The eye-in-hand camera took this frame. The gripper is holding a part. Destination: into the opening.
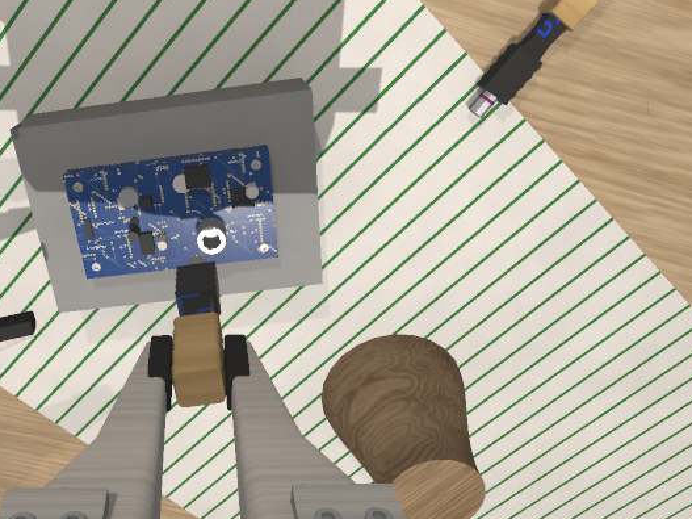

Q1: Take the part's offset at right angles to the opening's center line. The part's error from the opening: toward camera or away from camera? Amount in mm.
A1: Toward camera, 1.7 mm.
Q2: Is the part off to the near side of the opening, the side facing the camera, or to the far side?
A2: near
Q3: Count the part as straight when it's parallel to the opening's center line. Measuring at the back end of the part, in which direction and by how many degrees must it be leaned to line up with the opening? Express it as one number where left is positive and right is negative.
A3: +2°
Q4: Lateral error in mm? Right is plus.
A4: -4.8 mm
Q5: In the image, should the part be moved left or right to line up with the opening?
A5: Right
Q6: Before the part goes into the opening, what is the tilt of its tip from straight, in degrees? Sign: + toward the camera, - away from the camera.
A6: +2°
